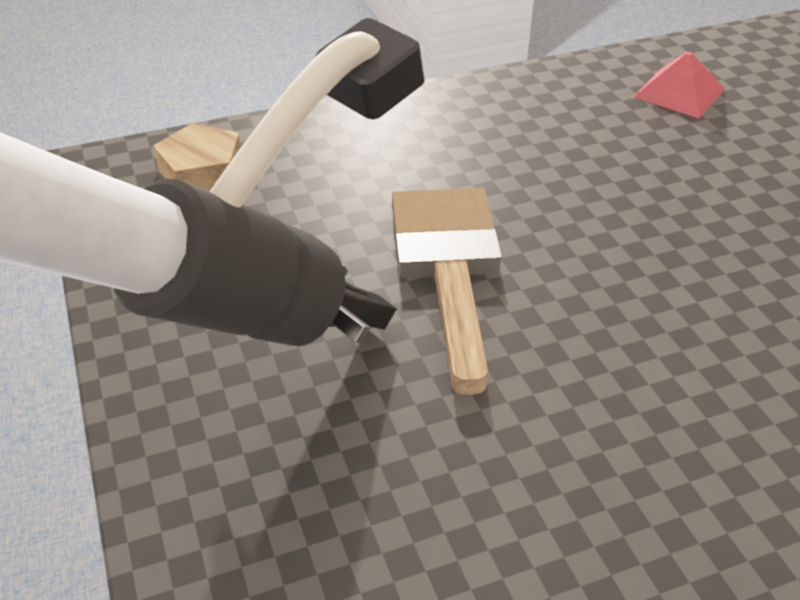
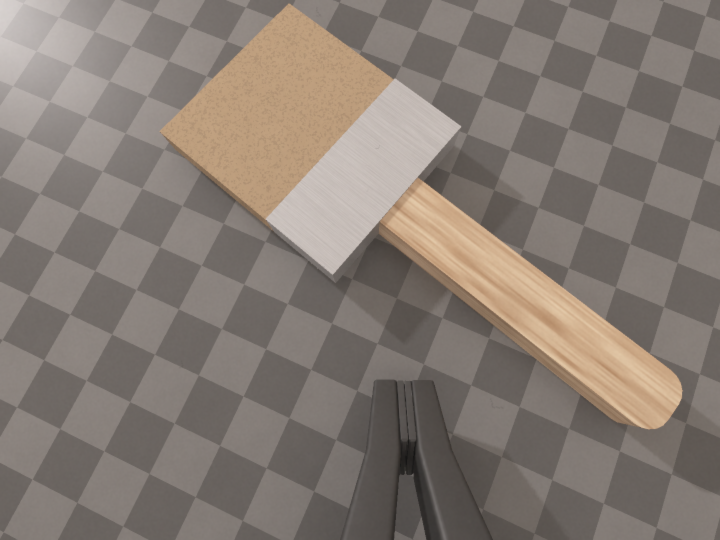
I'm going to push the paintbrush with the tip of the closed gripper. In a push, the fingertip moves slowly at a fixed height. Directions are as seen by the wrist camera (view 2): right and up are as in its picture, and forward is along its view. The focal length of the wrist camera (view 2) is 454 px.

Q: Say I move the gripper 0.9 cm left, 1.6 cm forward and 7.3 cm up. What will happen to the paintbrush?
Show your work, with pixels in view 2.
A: The push goes from [402, 397] to [370, 151].
In view 2, it goes mostly up.
The center of mass is at [378, 191].
The push's line passes through the center of mass.
Pushing up, through the center of mass, slides it with almost no turn.
Answer: It slides along with almost no turn.
